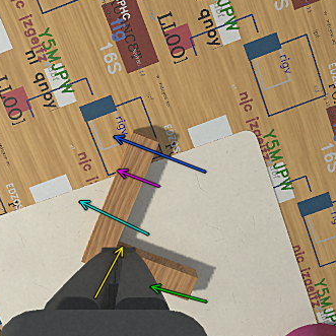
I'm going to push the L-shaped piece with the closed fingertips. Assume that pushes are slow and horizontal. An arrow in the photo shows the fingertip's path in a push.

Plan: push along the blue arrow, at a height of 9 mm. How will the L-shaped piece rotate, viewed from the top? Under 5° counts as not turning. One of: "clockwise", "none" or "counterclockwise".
counterclockwise
